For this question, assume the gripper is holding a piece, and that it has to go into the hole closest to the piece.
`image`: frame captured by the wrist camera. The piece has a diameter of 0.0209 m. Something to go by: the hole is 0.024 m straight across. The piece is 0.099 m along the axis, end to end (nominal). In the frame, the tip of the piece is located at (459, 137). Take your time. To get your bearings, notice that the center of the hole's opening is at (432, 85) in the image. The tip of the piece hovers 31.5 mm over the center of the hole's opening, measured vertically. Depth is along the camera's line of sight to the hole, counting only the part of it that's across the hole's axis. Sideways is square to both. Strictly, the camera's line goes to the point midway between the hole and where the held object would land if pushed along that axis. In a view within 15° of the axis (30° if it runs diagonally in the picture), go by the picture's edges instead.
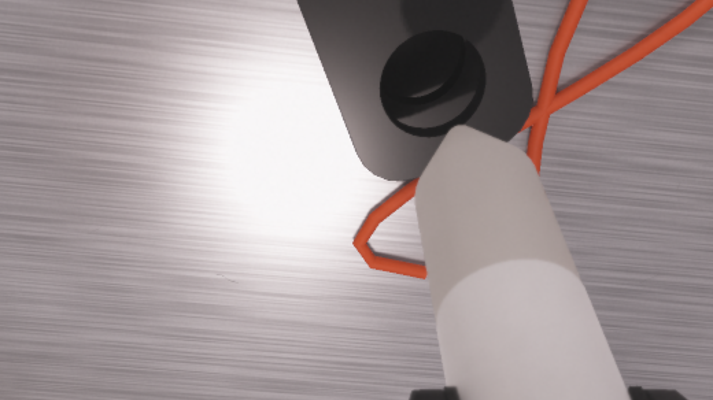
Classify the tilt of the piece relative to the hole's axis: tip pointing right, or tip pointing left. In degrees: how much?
right, 6°
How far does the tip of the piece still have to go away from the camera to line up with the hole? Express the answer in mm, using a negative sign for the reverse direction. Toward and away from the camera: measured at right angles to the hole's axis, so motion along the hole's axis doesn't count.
-0.9
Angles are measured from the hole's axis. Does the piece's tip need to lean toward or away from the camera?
It needs to lean away from the camera.
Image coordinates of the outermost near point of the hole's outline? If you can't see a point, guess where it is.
(407, 39)
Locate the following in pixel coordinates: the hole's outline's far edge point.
(455, 129)
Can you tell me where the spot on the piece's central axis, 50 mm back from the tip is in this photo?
(512, 320)
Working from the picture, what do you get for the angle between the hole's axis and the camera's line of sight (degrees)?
19°
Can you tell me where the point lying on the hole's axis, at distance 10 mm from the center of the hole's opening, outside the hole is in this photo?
(439, 99)
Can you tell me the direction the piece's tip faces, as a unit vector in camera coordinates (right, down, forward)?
[0.00, -0.69, 0.72]
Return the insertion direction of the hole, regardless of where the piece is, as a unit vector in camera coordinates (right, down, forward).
[-0.01, -0.55, 0.83]
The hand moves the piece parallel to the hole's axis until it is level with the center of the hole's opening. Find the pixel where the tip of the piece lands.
(434, 89)
